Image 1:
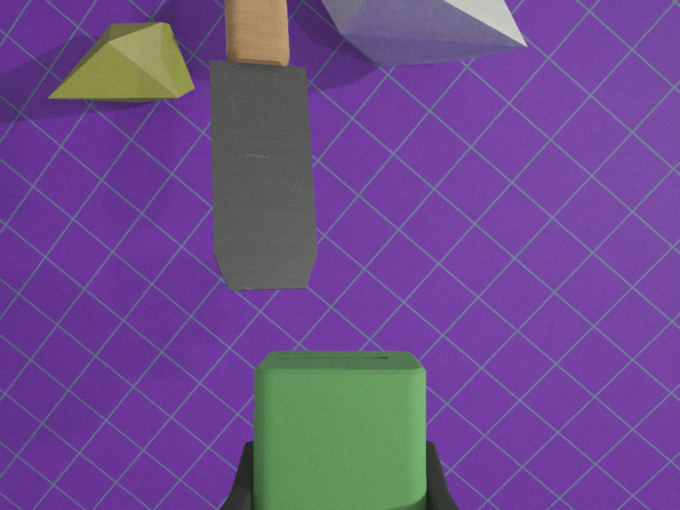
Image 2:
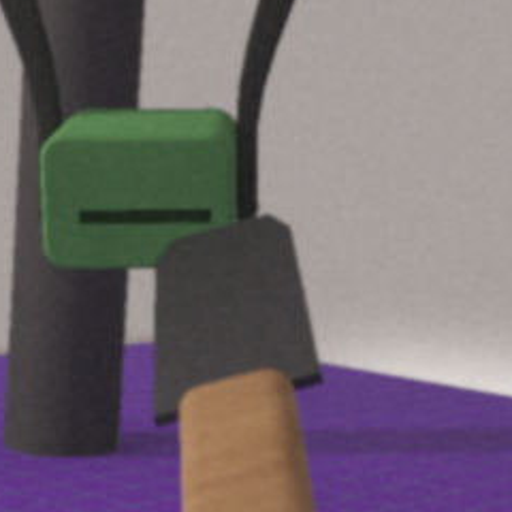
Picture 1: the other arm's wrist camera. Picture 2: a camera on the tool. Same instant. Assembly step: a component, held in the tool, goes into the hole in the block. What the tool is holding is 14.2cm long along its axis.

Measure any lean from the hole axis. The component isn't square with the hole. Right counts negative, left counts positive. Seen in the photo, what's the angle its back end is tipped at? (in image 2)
-4°
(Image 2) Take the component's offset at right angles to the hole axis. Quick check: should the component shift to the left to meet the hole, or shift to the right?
It should shift to the left.
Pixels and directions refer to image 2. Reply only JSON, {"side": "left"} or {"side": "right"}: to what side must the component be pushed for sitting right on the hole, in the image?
{"side": "left"}
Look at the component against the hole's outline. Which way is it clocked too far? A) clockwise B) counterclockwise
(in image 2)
B
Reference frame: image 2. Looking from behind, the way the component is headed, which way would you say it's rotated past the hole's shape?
Counterclockwise.
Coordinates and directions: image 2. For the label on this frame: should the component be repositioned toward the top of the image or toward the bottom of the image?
Bottom
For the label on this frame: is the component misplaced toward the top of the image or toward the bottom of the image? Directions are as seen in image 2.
Top
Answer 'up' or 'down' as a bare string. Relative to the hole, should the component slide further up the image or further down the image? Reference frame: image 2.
down
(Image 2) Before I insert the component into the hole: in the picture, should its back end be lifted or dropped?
Lifted
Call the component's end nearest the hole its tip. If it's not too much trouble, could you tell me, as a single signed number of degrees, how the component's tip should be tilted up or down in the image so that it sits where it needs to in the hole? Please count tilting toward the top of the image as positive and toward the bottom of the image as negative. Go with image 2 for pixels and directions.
-11°
